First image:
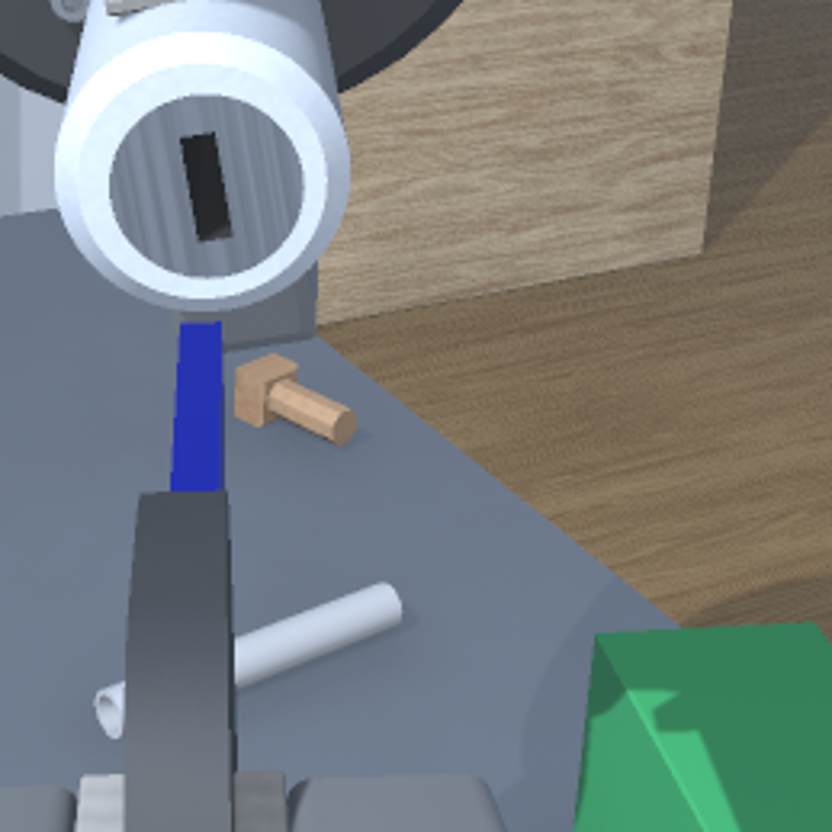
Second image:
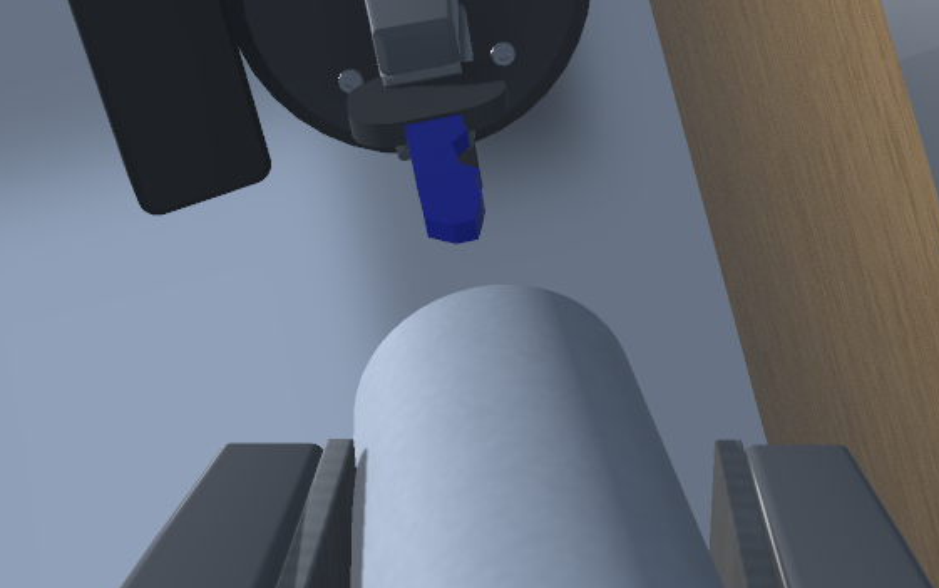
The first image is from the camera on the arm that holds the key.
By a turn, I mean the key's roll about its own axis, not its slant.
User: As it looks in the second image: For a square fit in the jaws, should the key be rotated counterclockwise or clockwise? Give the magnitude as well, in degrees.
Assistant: 0 degrees
